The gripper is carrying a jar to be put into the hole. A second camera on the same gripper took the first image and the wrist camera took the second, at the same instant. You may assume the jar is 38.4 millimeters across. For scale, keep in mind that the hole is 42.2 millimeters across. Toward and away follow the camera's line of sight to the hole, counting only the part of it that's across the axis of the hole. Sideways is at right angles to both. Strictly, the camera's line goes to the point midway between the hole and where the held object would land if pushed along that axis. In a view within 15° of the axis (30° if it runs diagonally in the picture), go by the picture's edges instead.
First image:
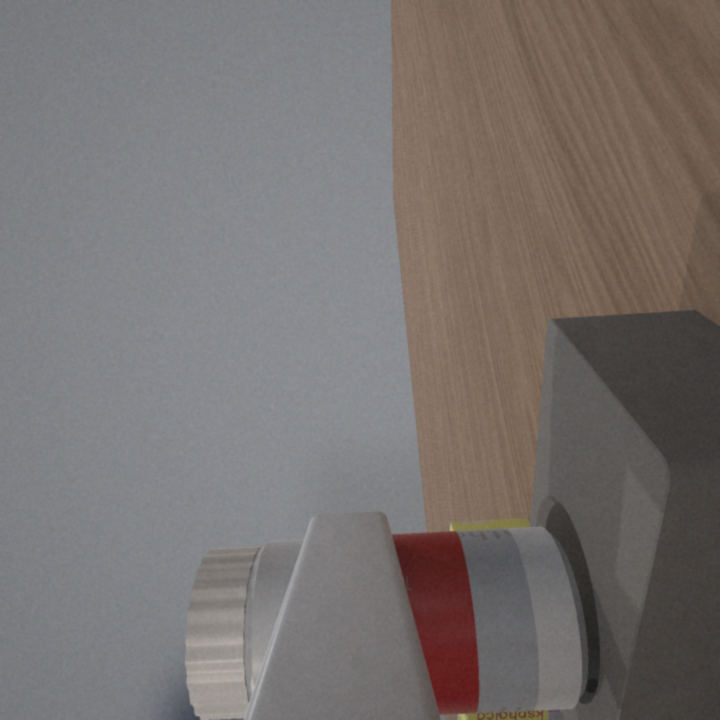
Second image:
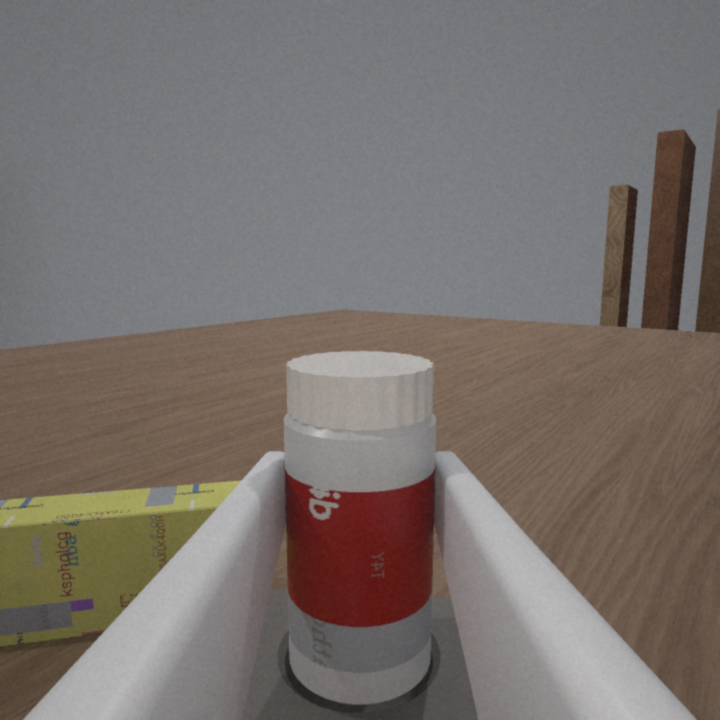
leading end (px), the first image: (560, 611)
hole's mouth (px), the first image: (562, 593)
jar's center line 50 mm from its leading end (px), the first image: (346, 622)
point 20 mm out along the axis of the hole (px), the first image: (479, 597)
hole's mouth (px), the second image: (358, 649)
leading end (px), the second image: (359, 656)
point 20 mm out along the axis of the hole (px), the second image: (358, 585)
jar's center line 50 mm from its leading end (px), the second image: (359, 484)
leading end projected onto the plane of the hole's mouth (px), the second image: (359, 664)
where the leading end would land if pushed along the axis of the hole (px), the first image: (570, 611)

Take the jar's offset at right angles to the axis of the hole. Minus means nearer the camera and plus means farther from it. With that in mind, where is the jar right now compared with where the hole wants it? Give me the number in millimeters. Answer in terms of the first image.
-4 mm

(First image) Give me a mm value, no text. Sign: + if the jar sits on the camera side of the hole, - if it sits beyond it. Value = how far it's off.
4

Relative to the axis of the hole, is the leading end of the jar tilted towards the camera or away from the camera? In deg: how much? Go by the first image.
0.0 deg
